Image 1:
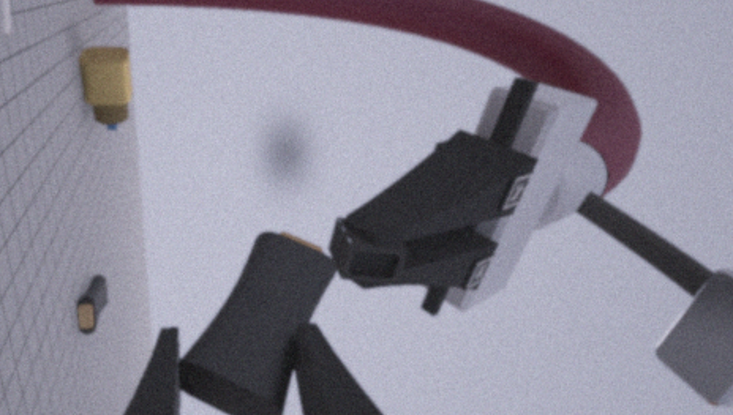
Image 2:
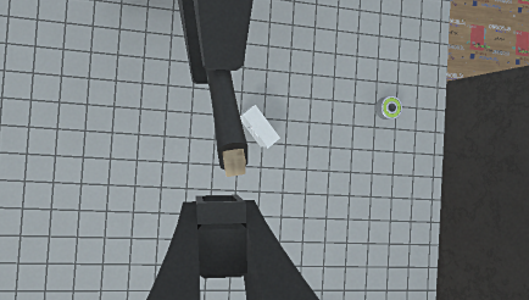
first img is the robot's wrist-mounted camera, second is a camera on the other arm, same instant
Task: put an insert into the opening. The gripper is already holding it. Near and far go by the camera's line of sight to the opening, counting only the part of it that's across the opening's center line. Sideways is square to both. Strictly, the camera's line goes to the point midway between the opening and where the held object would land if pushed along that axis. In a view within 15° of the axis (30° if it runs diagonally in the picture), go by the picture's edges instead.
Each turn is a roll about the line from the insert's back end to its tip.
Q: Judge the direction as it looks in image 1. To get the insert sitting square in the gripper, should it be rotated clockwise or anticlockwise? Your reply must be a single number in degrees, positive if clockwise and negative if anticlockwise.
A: -13

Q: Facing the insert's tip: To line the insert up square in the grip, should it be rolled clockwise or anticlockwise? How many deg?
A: clockwise, 13°

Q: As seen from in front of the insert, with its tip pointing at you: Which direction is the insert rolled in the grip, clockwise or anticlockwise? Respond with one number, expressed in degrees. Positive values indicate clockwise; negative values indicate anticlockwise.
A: -13

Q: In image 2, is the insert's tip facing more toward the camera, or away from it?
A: toward

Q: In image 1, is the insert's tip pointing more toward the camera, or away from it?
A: away

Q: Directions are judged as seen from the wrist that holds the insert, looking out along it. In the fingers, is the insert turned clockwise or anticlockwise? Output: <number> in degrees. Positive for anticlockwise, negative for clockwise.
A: -13
